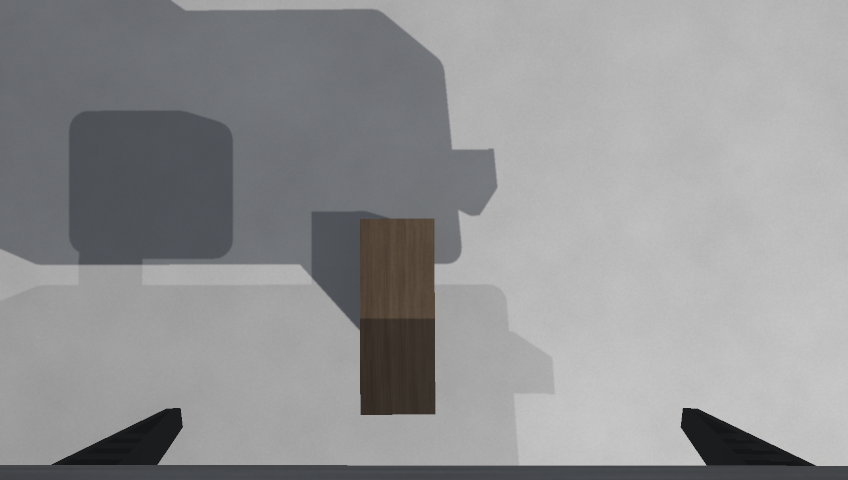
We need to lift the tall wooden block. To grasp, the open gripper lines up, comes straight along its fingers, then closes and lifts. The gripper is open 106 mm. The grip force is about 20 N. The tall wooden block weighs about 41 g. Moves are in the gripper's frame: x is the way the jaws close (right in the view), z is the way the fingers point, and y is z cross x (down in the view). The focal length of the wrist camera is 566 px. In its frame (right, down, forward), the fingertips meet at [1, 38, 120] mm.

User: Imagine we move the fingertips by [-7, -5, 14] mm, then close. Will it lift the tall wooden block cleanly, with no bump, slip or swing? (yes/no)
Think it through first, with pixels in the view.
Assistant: Open fingertips: [176, 366] and [630, 366]
Their height above the table: 83 mm
Way in: clear.
Between the pads: nothing. They close 8 mm short of it.
Answer: no

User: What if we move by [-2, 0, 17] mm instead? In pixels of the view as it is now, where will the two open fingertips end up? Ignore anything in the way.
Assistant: [205, 379] and [644, 379]
